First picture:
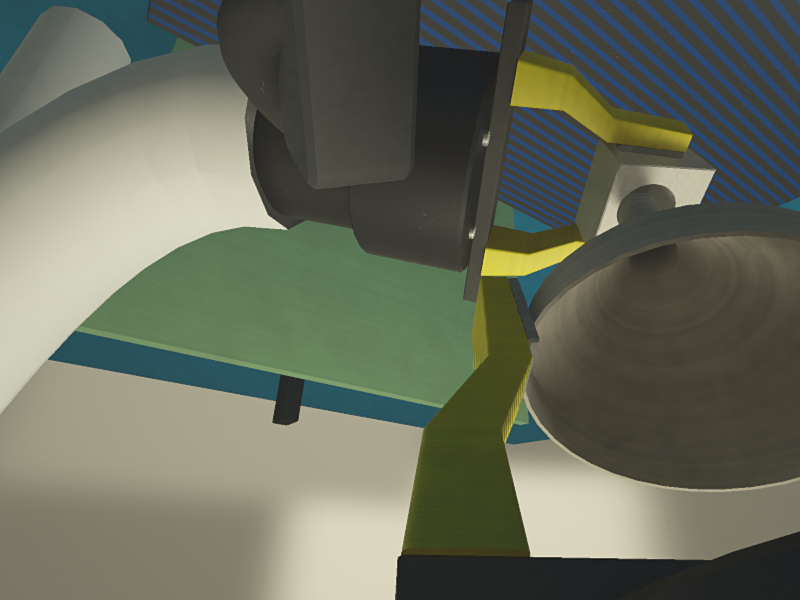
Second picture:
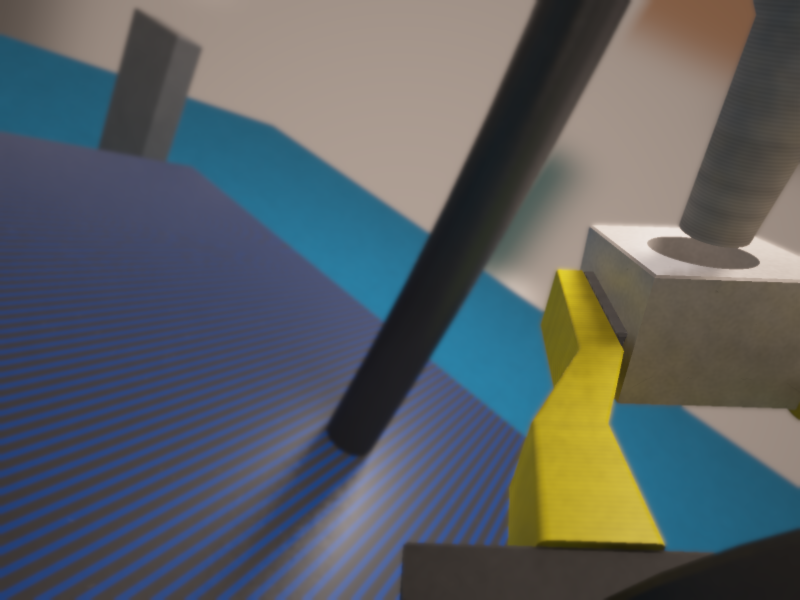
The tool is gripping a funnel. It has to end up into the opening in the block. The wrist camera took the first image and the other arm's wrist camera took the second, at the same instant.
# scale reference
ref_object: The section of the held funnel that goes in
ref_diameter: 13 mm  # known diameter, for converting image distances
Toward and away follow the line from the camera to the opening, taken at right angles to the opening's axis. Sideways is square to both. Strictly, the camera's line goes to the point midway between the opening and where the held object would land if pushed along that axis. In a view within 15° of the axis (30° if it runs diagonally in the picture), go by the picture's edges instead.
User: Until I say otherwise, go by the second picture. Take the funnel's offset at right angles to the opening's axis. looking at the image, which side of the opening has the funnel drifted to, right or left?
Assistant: right
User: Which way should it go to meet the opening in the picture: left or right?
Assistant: Left
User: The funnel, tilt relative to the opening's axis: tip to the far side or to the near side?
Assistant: Far side
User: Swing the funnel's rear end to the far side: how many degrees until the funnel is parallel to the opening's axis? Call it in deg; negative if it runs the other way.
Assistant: 9
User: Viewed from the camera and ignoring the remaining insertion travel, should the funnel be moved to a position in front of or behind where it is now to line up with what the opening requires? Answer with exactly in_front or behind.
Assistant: behind
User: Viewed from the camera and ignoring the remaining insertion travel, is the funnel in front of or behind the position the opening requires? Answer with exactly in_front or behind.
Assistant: in_front
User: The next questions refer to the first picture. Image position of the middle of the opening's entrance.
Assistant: [645, 210]
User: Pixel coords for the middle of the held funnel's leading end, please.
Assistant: [637, 209]
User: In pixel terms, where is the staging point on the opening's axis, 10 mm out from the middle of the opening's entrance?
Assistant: [657, 224]
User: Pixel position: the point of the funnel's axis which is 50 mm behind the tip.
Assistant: [668, 302]
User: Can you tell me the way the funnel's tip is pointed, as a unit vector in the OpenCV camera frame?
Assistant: [0.27, -0.57, 0.78]
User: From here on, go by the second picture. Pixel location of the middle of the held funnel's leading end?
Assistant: [714, 232]
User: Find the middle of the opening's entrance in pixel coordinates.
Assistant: [700, 251]
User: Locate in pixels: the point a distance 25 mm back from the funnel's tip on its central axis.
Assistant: [796, 60]
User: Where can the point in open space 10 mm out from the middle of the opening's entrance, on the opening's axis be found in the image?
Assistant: [719, 194]
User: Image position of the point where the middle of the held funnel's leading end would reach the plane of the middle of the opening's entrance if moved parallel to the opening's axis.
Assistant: [704, 260]
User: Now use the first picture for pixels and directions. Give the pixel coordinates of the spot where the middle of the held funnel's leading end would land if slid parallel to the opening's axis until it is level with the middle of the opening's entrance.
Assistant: [632, 202]
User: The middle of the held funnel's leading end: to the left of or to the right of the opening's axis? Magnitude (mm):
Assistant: Left, 1.6 mm
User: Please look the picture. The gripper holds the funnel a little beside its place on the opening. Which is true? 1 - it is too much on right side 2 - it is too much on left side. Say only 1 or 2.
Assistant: 2
